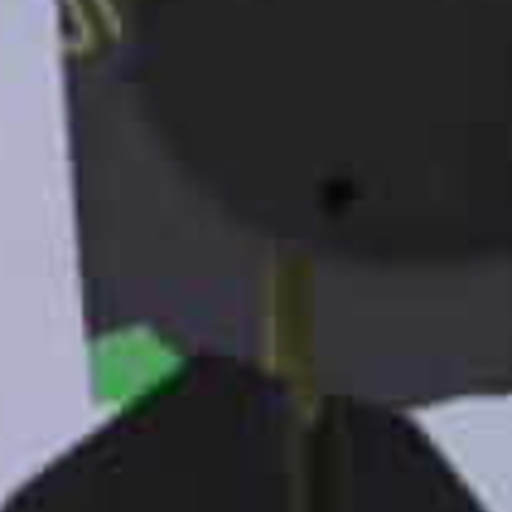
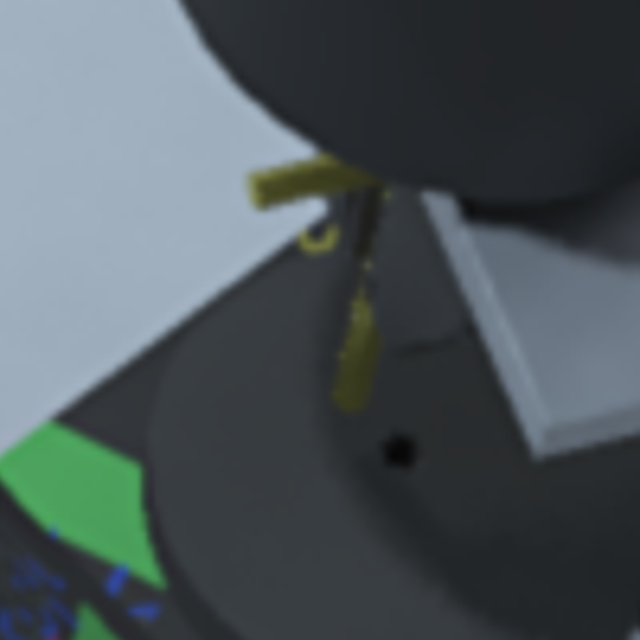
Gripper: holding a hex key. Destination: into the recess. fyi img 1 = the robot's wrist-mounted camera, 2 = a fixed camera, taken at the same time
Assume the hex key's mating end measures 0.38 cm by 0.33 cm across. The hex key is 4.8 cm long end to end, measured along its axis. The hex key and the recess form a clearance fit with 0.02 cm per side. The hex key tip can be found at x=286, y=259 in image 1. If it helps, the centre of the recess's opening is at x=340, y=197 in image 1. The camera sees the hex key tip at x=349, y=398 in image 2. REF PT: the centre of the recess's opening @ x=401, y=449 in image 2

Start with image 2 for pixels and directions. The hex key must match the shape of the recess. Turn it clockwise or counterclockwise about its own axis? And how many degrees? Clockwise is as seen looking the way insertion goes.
Unclear from this view: somewhere between 1 degree clockwise and 31 degrees counterclockwise. A closer look or another angle would help.
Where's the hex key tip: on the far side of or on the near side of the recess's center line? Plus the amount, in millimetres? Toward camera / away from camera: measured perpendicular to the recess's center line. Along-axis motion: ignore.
0 mm
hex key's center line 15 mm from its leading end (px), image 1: x=288, y=350
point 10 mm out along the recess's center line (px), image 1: x=345, y=250
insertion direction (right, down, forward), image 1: [-0.03, -0.37, 0.93]
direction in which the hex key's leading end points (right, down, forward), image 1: [-0.03, -0.37, 0.93]
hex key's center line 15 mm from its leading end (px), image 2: x=369, y=321
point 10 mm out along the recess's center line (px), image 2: x=415, y=399
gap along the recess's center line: 6 mm
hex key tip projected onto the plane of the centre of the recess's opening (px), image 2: x=341, y=429
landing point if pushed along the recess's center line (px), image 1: x=285, y=225
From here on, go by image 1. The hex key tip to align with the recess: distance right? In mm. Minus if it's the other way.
6
